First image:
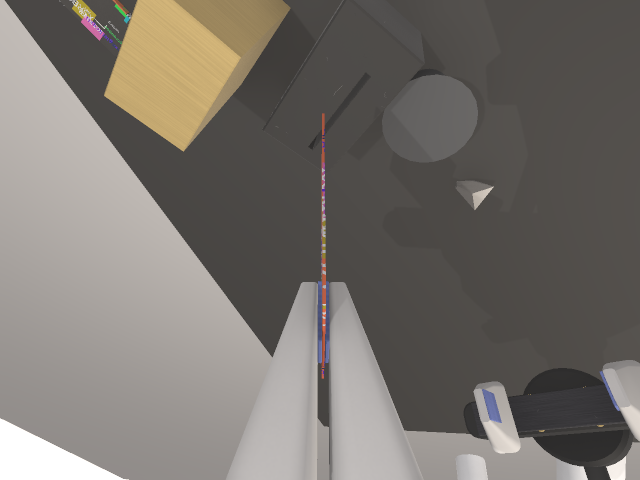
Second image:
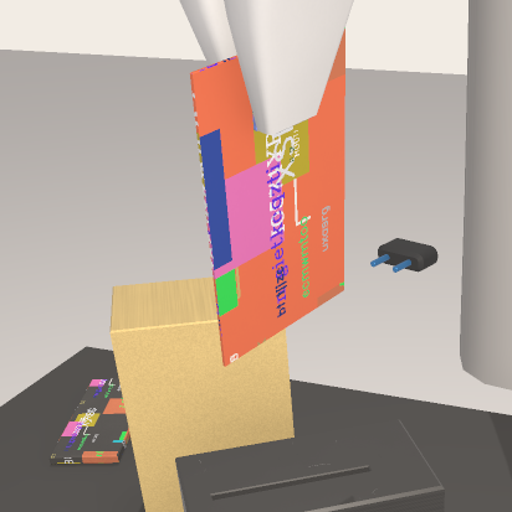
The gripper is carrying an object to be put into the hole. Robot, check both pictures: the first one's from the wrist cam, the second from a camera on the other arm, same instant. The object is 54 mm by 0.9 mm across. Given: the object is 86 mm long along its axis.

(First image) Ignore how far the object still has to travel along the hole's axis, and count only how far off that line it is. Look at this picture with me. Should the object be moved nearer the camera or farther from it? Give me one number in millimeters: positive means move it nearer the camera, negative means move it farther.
-2.3 mm
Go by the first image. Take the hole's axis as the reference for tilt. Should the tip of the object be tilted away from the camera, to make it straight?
Yes
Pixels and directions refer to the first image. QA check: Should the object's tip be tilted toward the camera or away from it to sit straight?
The tip should be tilted 5° away from the camera.
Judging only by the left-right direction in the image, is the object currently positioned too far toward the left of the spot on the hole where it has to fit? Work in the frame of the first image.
No
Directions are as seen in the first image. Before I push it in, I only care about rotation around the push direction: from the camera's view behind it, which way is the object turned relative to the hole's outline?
Counterclockwise
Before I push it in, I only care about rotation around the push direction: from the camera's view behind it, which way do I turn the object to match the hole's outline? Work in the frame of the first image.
Clockwise
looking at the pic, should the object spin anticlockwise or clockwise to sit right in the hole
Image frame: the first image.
clockwise
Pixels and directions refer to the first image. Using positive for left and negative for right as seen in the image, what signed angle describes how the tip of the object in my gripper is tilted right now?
11°
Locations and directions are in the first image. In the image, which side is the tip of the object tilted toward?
Left
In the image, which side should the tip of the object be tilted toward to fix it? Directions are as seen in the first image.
Right
